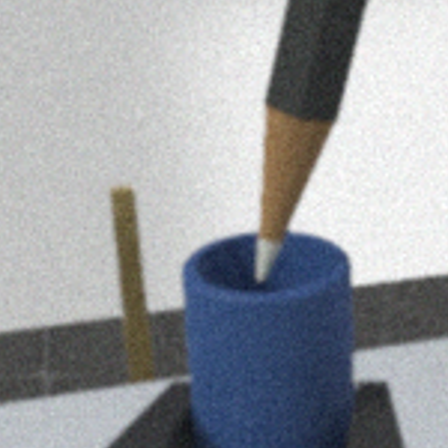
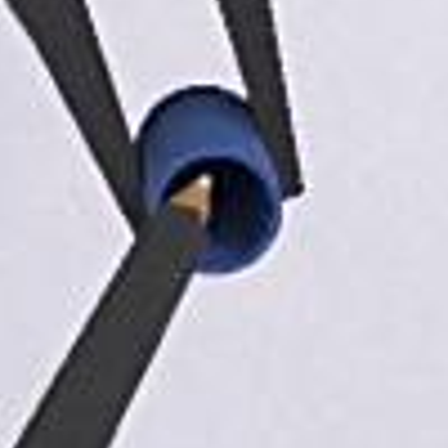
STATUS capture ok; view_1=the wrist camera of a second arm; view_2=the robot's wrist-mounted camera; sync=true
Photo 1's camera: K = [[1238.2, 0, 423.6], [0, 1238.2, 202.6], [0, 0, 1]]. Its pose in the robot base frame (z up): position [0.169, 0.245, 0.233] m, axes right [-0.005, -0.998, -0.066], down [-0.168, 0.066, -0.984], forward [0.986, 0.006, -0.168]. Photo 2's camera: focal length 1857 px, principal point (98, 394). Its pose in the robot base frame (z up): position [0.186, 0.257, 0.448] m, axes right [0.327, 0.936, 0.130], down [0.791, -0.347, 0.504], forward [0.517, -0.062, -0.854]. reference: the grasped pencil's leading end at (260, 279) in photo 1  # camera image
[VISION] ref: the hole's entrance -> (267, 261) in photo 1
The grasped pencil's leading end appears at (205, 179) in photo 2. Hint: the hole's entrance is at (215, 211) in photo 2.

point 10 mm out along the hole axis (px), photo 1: (262, 182)
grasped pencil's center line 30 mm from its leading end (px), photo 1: (321, 28)
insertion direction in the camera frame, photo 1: [0.00, 0.93, 0.37]
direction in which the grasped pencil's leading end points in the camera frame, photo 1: [-0.26, 0.91, 0.33]
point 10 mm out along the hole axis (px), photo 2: (219, 229)
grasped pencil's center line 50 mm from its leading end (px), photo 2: (130, 318)
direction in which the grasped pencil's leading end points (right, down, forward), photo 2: [0.23, -0.44, 0.87]
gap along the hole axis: 0 mm
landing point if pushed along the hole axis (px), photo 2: (205, 178)
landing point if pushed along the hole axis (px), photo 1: (260, 280)
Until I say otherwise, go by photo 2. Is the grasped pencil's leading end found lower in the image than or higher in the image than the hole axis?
higher
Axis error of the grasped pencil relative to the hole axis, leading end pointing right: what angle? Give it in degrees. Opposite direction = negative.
13
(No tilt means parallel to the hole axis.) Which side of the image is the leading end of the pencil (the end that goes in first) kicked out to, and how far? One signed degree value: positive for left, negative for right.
-13°
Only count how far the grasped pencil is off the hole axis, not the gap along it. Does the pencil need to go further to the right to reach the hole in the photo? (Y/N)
Y
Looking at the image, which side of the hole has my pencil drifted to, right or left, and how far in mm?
Left, 2 mm
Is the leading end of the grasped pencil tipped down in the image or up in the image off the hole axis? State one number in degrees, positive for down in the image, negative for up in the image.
-7
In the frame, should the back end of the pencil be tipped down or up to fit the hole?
up
